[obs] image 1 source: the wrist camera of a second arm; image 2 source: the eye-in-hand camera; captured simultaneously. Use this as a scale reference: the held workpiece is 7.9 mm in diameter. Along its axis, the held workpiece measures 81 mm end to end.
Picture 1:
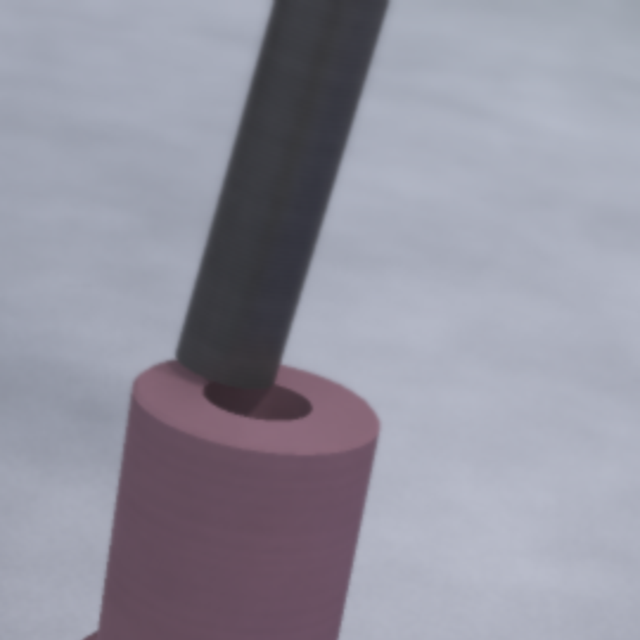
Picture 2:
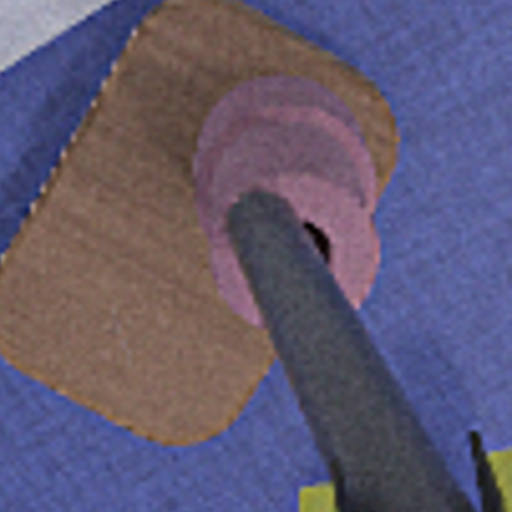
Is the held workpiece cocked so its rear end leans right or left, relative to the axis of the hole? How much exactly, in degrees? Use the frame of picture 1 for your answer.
Right, 7 degrees
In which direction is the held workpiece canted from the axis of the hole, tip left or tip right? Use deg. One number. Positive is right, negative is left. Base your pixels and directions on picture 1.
-7
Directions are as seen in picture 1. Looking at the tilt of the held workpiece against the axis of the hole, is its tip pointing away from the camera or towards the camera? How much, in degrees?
0 degrees
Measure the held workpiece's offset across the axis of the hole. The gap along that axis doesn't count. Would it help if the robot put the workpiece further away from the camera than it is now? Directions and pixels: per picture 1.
No
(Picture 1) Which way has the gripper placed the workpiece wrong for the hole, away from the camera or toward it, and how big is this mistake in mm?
Away from the camera, 4 mm.
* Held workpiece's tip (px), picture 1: (225, 366)
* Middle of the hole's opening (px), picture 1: (257, 399)
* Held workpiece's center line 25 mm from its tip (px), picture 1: (320, 39)
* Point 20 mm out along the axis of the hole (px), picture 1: (303, 130)
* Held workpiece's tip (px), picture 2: (261, 226)
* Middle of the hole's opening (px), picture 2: (295, 255)
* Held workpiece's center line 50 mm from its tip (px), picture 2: (350, 399)
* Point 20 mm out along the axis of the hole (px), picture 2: (304, 320)
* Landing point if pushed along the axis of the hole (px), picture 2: (261, 224)
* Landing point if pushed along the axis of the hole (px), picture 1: (224, 374)
